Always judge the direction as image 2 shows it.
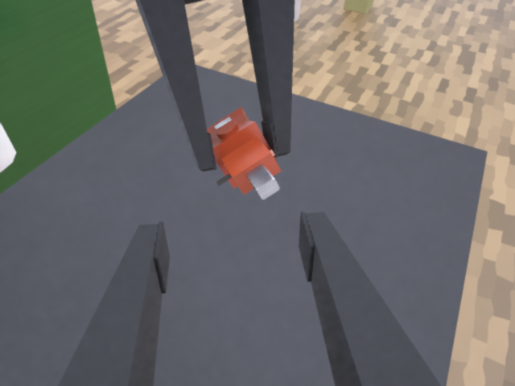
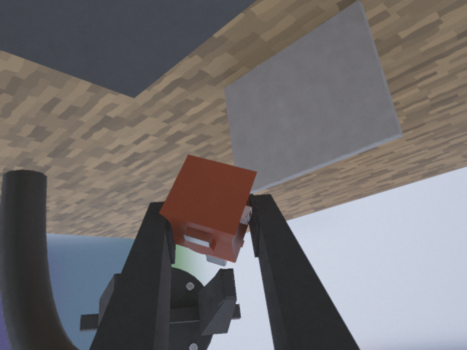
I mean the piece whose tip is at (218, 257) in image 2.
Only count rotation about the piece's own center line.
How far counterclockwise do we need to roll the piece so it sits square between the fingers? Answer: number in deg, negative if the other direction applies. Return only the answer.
23
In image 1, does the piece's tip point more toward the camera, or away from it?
toward
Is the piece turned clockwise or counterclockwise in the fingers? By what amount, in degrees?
23 degrees clockwise
